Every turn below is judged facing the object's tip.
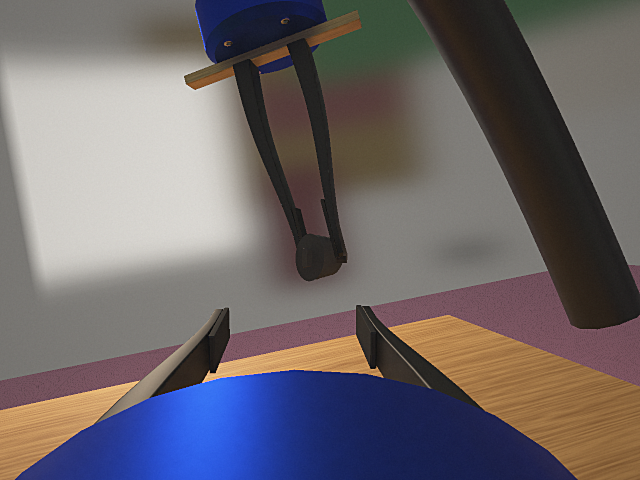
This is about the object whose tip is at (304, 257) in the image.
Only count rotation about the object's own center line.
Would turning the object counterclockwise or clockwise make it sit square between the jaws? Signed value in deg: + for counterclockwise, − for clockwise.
16.6
